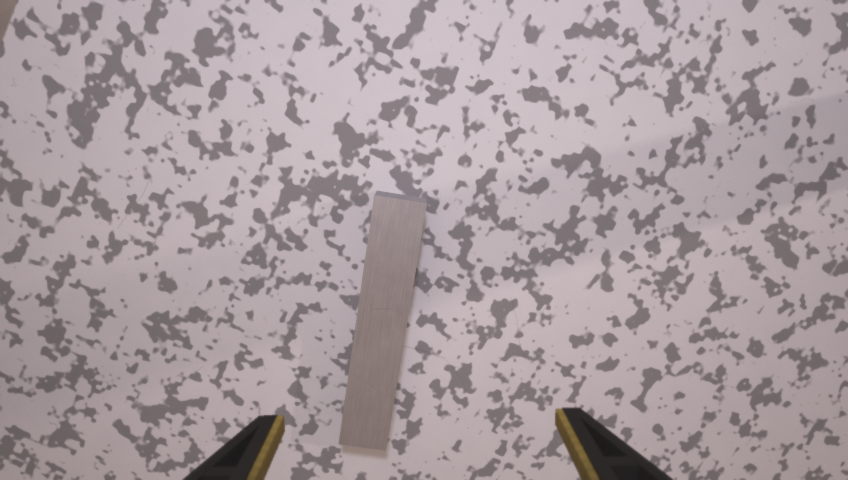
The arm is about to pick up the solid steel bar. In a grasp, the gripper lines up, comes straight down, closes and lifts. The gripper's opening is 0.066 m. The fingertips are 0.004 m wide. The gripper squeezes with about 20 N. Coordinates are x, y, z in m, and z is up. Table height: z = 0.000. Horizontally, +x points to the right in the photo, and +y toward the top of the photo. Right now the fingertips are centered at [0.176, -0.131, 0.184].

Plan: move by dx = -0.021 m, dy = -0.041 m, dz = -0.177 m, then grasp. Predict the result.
It's held firmly, and lifts cleanly.
